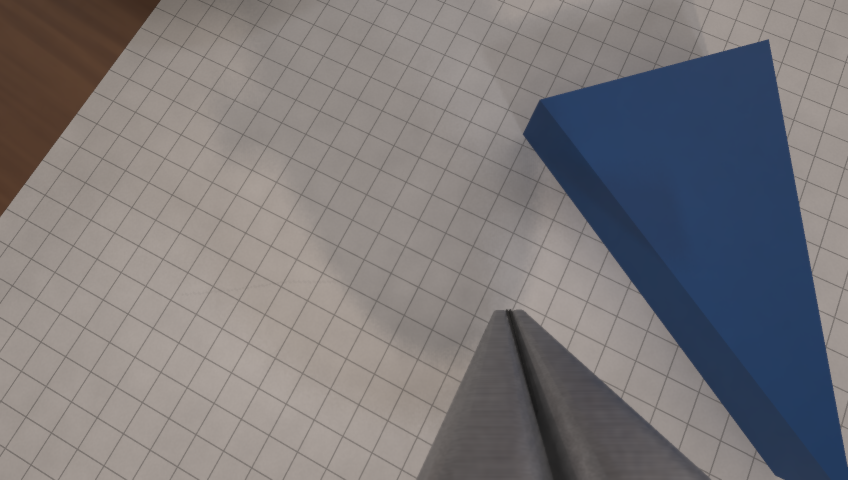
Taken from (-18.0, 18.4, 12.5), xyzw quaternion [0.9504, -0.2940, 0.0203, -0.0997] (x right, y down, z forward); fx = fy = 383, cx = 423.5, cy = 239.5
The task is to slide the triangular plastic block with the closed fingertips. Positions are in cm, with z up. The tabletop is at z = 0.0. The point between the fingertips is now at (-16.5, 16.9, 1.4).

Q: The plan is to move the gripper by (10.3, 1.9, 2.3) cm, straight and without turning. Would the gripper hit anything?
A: Yes

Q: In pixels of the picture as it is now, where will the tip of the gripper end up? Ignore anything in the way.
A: (796, 42)

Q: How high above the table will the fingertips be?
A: 3.6 cm
